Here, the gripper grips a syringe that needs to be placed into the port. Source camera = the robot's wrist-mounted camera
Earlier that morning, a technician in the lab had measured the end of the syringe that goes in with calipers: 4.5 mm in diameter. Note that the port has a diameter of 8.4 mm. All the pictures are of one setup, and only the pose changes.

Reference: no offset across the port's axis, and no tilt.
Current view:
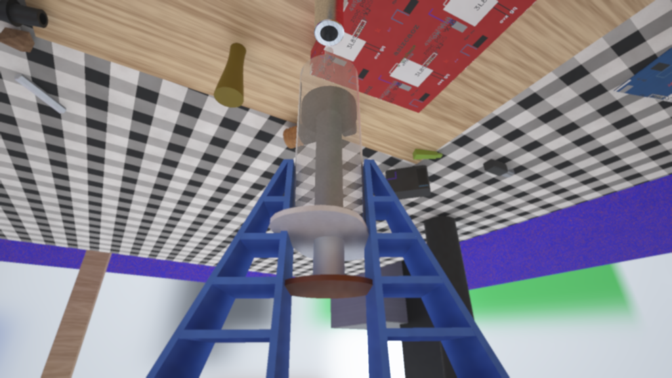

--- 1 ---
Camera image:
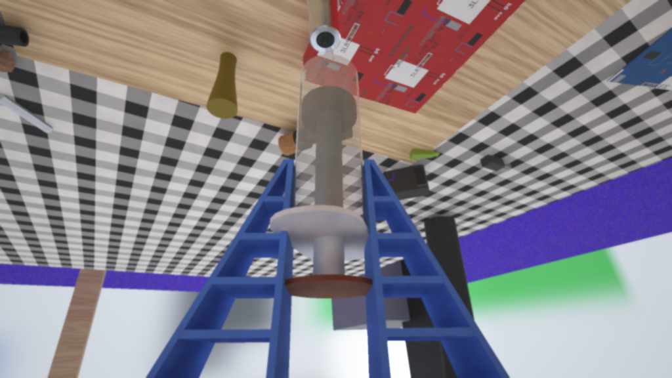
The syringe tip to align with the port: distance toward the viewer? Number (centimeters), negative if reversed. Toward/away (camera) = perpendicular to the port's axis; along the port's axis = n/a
+0.2
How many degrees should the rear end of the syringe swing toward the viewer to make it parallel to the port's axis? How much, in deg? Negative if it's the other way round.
0

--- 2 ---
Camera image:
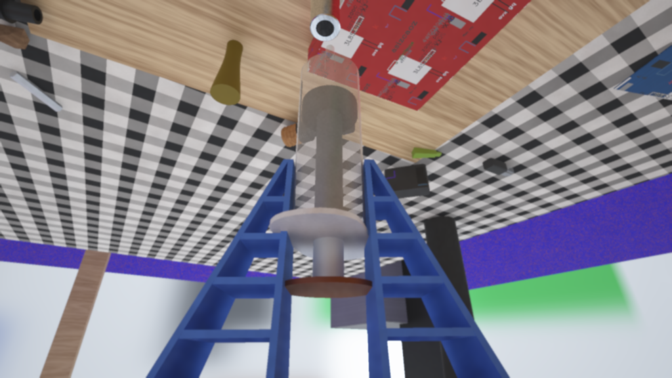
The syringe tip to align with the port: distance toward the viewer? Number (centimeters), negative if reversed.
+0.1
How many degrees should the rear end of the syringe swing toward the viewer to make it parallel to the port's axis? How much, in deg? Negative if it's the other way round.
+1

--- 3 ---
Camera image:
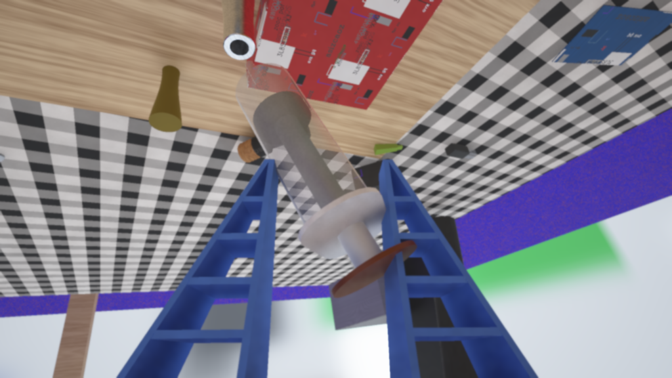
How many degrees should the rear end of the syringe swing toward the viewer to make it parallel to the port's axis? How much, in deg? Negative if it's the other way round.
-5

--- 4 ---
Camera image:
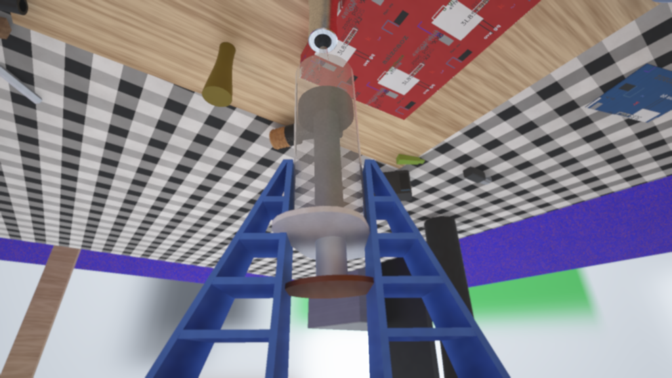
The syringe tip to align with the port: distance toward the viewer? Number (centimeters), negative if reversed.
-0.4
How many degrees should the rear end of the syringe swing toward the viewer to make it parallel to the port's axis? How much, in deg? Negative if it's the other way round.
0

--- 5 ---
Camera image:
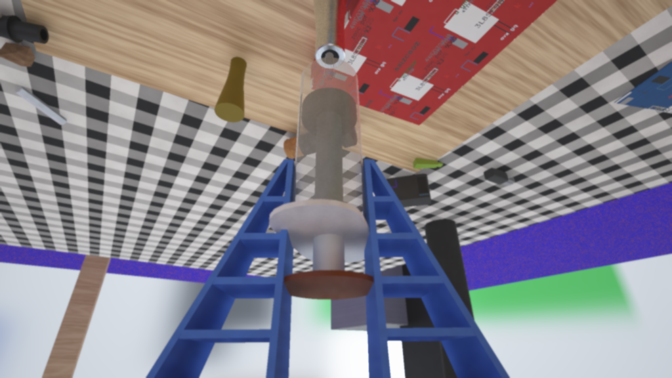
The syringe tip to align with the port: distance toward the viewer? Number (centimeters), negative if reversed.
-0.2
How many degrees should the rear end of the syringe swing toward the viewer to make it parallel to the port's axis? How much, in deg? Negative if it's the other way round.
-3

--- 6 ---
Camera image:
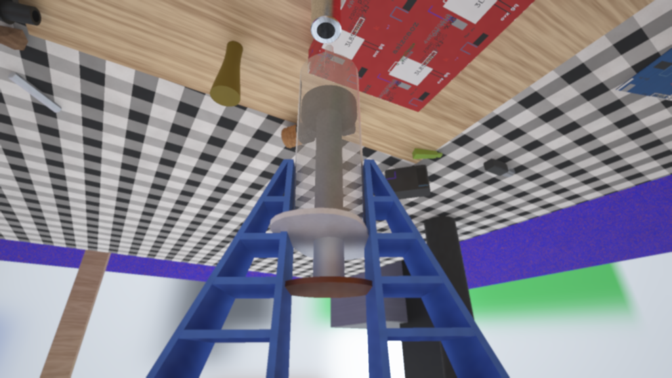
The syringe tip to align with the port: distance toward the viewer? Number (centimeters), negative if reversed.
+0.2
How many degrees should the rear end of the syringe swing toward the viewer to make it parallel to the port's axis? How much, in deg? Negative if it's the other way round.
+1

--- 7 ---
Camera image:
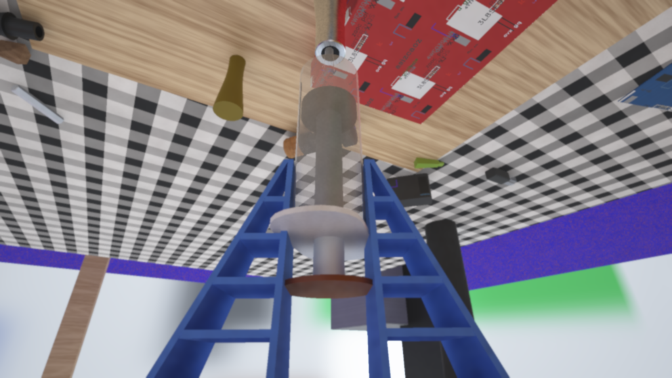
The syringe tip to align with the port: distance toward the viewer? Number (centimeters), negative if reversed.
-0.2
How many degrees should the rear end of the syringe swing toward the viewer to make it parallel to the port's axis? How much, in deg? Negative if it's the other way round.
0
